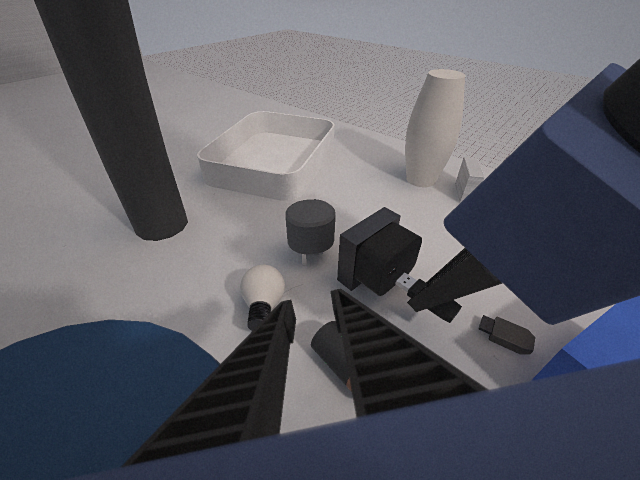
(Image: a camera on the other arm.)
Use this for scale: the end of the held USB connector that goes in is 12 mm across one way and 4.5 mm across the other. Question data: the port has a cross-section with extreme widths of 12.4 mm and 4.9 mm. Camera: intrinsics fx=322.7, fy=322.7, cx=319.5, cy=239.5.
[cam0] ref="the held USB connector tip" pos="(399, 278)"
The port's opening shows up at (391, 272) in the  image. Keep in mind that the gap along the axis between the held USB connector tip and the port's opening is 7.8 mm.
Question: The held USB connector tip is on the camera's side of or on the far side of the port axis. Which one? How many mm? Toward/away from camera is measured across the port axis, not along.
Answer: Hard to tell from this view: probably between 7.0 mm to the camera's side and 4.0 mm to the far side. I'd look again from closer, or from another side.
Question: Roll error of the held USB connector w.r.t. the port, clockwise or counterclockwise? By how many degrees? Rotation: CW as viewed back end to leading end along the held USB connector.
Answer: Hard to tell from this view: probably between 27 degrees clockwise and 5 degrees counterclockwise. A closer look or another angle would help.
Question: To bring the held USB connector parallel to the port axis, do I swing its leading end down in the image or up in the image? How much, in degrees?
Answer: Up, 1 degree
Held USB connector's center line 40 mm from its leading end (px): (446, 308)
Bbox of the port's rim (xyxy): [386, 266, 397, 278]
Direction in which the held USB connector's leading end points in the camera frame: [-0.72, -0.49, 0.50]
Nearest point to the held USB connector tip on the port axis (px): (399, 277)
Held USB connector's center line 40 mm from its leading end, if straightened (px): (445, 308)
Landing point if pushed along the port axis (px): (391, 272)
